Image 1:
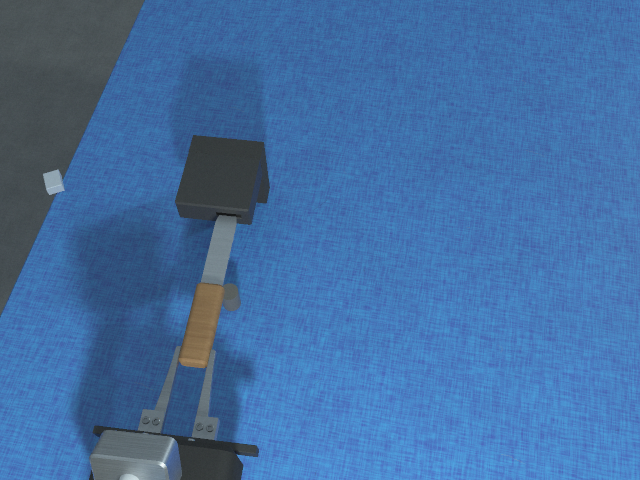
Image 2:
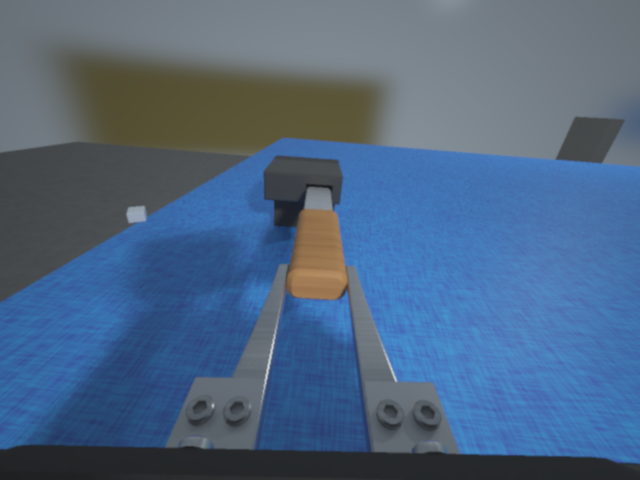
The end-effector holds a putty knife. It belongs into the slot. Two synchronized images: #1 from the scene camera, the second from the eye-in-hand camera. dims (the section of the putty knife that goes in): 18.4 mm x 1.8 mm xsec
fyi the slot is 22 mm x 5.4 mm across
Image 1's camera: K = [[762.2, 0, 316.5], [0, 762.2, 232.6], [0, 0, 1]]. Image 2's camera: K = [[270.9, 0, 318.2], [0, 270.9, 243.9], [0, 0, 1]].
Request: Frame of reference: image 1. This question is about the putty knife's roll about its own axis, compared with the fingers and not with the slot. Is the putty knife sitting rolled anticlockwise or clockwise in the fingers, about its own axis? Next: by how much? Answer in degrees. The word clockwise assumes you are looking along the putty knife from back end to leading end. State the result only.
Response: Clockwise, 3 deg
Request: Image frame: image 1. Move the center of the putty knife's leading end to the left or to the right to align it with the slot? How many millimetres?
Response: Right, 0.4 mm
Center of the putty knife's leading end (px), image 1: [227, 216]
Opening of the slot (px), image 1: [228, 215]
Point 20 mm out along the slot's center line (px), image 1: [223, 235]
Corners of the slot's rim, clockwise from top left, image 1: [215, 212], [240, 215], [241, 218], [216, 215]
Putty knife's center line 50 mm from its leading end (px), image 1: [215, 266]
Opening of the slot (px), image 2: [319, 188]
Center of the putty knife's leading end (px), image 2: [318, 188]
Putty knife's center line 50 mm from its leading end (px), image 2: [318, 208]
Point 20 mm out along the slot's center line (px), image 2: [318, 195]
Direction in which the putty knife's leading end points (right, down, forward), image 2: [0.01, -0.46, 0.89]
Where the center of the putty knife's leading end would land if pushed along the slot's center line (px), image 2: [318, 187]
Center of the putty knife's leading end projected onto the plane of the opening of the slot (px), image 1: [228, 215]
